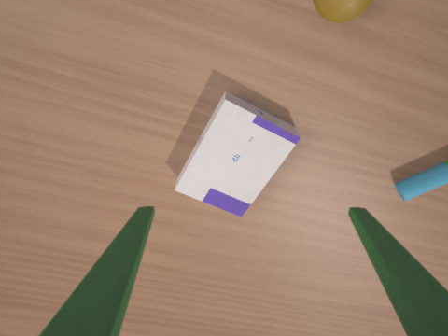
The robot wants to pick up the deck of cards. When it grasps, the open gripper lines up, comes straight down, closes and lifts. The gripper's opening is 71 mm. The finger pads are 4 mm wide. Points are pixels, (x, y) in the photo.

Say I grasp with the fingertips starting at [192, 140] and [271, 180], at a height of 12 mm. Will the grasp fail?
No.
